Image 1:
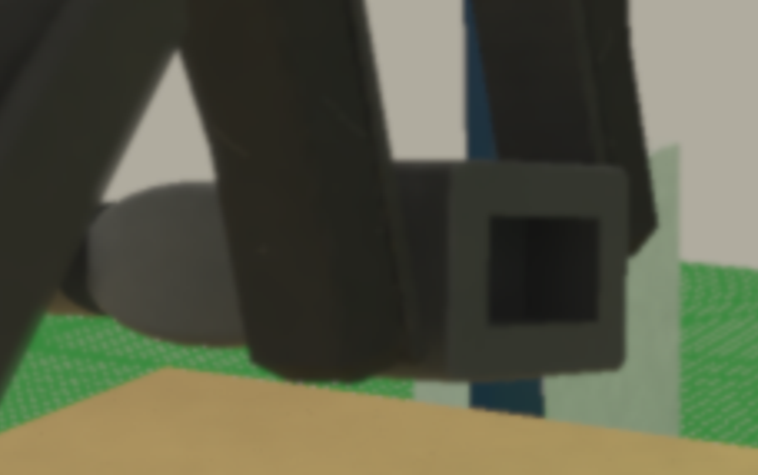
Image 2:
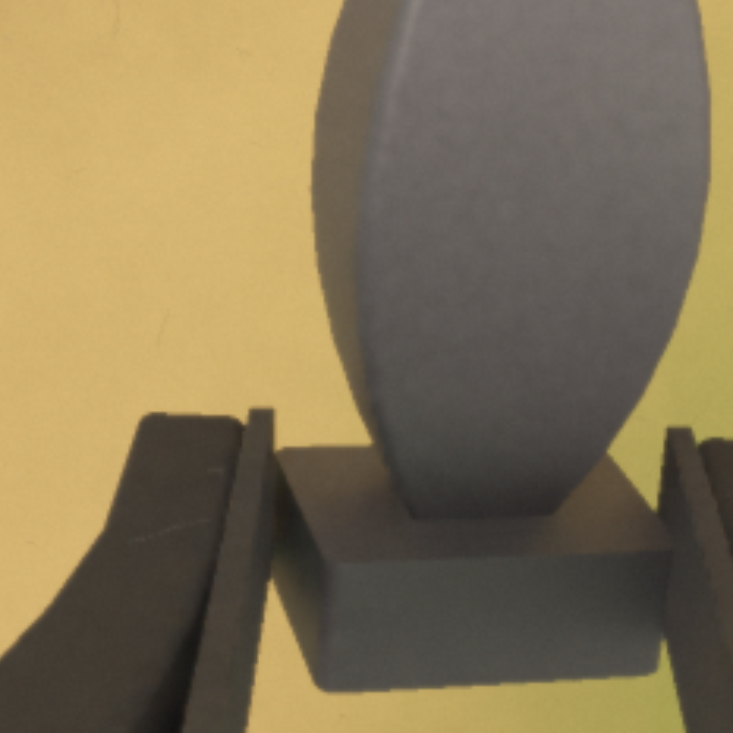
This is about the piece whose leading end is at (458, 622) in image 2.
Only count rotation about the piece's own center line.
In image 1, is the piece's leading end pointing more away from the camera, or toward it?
toward

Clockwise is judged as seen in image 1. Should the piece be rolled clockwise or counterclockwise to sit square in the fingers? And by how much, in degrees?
15° counterclockwise
